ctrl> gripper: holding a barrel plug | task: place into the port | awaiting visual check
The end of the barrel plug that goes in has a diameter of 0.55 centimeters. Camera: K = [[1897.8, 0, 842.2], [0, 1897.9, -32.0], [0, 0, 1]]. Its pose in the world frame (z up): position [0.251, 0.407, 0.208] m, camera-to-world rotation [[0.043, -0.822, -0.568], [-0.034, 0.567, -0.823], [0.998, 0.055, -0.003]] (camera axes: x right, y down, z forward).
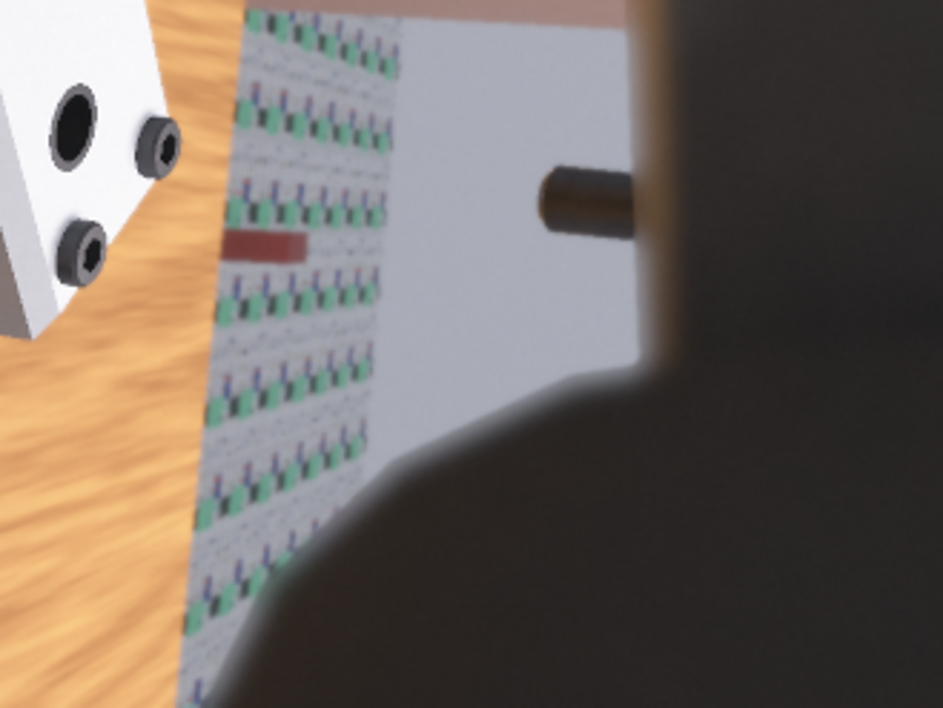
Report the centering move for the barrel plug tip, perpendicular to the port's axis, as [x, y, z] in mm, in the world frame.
[0.0, 0.0, 0.0]
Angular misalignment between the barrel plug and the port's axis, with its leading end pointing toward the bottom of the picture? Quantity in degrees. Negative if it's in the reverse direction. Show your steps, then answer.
Leading end at [546, 197]
10 mm back along its center line: [663, 210]
If it were straight, that would be at [665, 215]
The difference has a component of 5.1 px toward the top of the picture
At about 12.53 px/mm, that's 5.1 / 12.53 = 0.4 mm
Its tail end leans asin(0.4 / 10) = 2° that way, so its leading end points toward the bottom of the picture
Answer: 2
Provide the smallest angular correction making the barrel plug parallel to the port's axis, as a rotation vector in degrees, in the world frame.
[3, -6, 1]
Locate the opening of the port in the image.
[73, 127]
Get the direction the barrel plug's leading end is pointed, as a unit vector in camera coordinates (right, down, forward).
[-0.97, -0.07, 0.21]
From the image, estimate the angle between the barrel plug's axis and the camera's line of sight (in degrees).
70°
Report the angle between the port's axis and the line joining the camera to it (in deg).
62°
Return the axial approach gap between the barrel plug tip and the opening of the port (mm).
41.0 mm
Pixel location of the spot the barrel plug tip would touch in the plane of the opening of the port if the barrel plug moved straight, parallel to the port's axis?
[73, 128]
